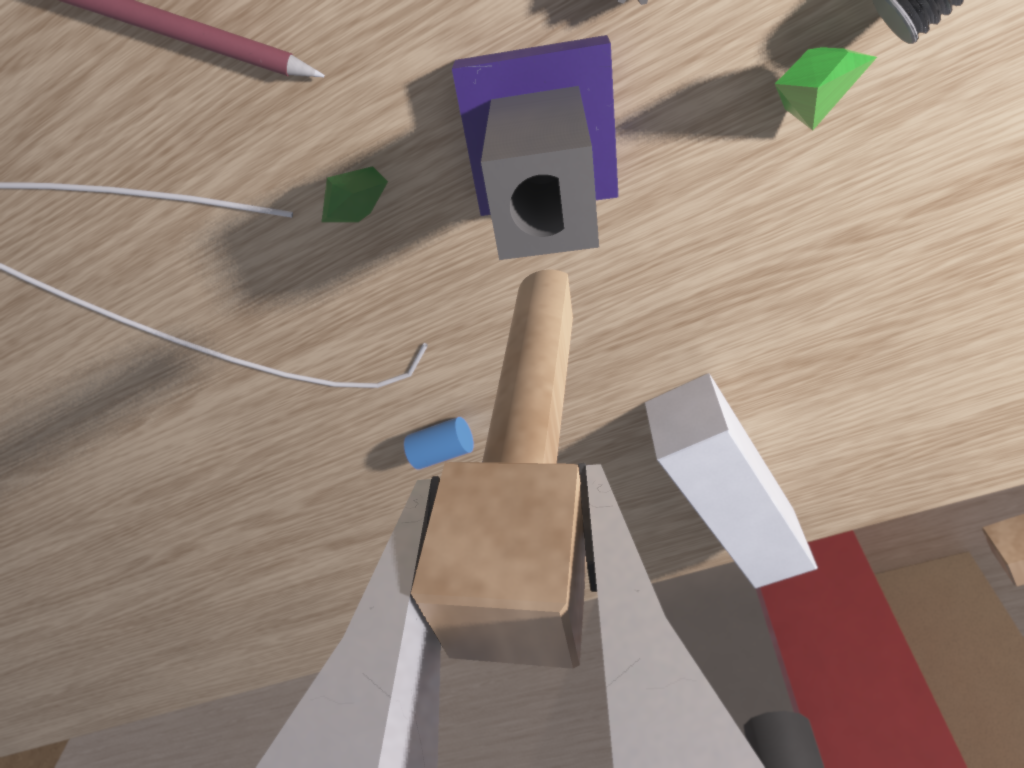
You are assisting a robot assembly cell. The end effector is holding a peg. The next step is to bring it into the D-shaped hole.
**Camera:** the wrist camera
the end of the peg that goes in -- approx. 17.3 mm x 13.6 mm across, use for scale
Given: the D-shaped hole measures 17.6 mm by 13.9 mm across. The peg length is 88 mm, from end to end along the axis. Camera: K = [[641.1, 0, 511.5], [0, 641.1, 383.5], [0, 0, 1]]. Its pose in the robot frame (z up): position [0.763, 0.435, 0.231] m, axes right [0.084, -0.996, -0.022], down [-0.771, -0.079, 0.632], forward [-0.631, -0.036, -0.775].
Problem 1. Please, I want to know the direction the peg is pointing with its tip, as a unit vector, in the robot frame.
[0.14, -0.10, -0.98]
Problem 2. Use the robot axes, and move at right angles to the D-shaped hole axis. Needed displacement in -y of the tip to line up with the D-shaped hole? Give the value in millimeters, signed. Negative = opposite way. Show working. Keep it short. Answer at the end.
Move right ≈ -1.2 mm, along [0.16, -0.99, 0.00]
Move away from the camera ≈ -15.1 mm, along [-0.99, -0.16, 0.00]
y: -1.2 × -0.99 + -15.1 × -0.16 = 3.6 mm
Answer: -3.6
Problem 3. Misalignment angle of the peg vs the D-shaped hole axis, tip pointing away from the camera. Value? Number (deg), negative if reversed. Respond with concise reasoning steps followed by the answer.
If it were straight, the peg would be seen about 32° from end-on
It's seen about 39° from end-on
Its back end leans 39 - 32 = 7° away from the camera, so its tip points towards the camera
Answer: -7
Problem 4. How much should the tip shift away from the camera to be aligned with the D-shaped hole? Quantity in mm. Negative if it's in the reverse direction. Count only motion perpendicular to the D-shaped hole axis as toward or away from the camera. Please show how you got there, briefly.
Tip at (551, 297), D-shaped hole at (542, 206)
Gap along the axis ≈ 21.4 mm
Pushed straight in, it lands at (549, 257)
Its miss has a component of 50.8 px away from the camera
Scale that way ≈ 3.37 px/mm
Offset = 50.8 / 3.37 = 15.1 mm
Answer: -15.1
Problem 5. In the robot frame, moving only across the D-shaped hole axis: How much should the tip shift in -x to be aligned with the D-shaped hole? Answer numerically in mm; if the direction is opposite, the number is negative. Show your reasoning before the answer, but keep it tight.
Move right ≈ -1.2 mm, along [0.16, -0.99, 0.00]
Move away from the camera ≈ -15.1 mm, along [-0.99, -0.16, 0.00]
x: -1.2 × 0.16 + -15.1 × -0.99 = 14.8 mm
Answer: -14.8
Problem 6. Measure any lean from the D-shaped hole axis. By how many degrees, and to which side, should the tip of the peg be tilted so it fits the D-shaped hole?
7° to the left
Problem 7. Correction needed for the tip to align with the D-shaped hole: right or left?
left
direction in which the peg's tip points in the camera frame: [0.14, -0.72, 0.68]
